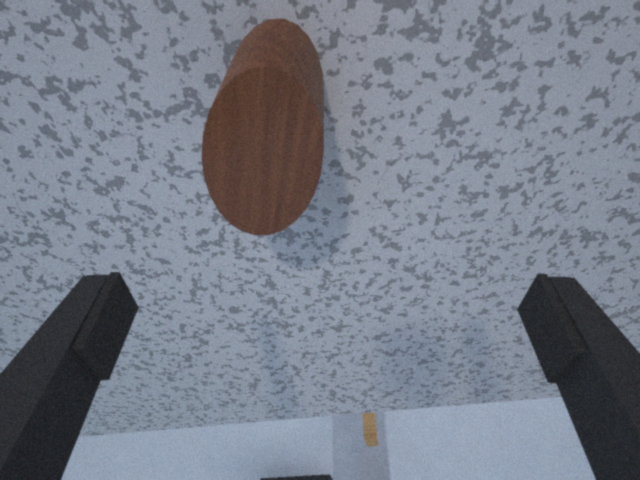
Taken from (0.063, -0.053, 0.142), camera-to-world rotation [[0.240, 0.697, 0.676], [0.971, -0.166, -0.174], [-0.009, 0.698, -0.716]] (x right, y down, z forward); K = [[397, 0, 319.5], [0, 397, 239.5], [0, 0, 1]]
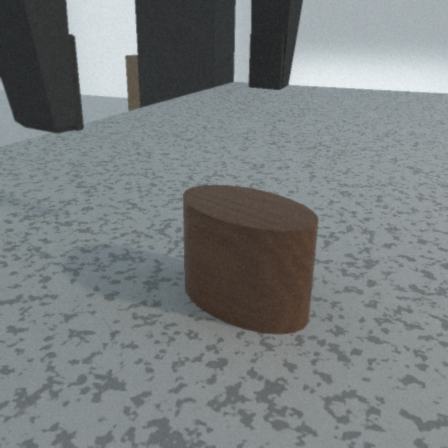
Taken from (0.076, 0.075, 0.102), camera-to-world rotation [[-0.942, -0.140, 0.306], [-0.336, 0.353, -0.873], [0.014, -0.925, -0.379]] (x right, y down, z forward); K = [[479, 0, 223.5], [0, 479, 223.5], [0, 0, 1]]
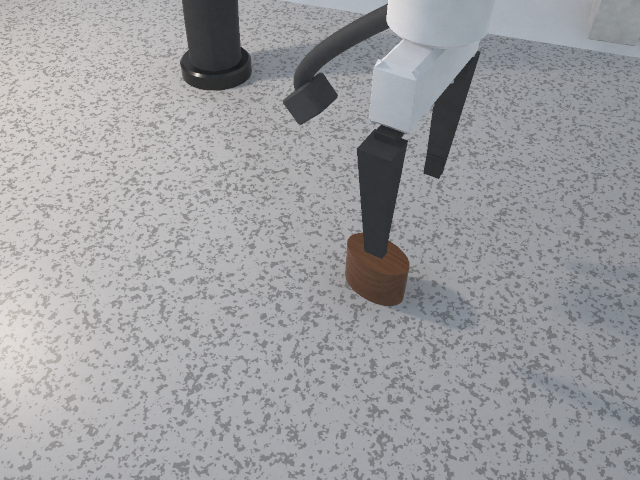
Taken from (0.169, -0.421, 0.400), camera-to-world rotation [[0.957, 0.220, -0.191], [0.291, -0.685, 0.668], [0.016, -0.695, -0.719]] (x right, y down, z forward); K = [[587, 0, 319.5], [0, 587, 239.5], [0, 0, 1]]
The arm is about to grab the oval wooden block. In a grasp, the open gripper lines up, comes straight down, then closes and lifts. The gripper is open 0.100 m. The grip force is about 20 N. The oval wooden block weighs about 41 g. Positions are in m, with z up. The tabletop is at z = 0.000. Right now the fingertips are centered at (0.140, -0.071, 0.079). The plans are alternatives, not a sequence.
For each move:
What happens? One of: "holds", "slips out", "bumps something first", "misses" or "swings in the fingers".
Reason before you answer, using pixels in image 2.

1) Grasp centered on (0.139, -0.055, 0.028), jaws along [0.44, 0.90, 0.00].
Open fingertips: (27, 322) and (271, 225)
Their height above the table: 0.028 m
Way in: a finger hits the oval wooden block at (287, 201).
Answer: bumps something first

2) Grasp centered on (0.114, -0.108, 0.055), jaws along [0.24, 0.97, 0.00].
Open fingertips: (215, 190) and (334, 136)
Their height above the table: 0.055 m
Way in: clear.
Between the pads: nothing. They close 0.014 m short of it.
Answer: misses

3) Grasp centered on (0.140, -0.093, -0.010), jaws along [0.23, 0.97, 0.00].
Open fingertips: (131, 367) and (266, 262)
Their height above the table: -0.010 m
Way in: a finger hits the table at (143, 353).
Answer: bumps something first
